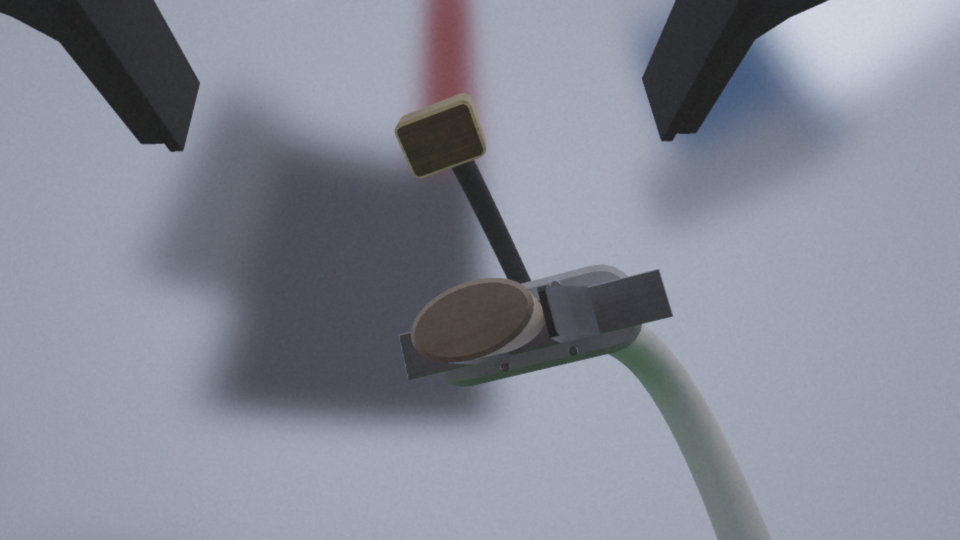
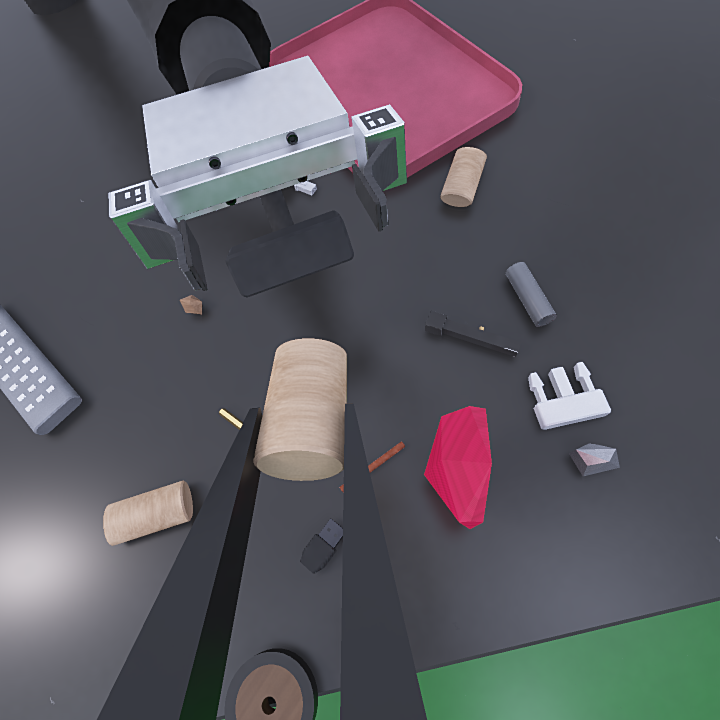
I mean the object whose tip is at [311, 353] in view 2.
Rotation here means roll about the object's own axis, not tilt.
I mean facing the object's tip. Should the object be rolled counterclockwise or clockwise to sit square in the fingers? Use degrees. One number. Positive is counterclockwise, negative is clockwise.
-6
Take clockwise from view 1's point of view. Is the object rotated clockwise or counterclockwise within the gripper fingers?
counterclockwise
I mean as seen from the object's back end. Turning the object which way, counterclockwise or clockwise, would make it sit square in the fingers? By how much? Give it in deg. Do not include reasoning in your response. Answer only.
counterclockwise, 6 degrees
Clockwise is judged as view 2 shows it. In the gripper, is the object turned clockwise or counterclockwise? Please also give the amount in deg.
clockwise, 6 degrees
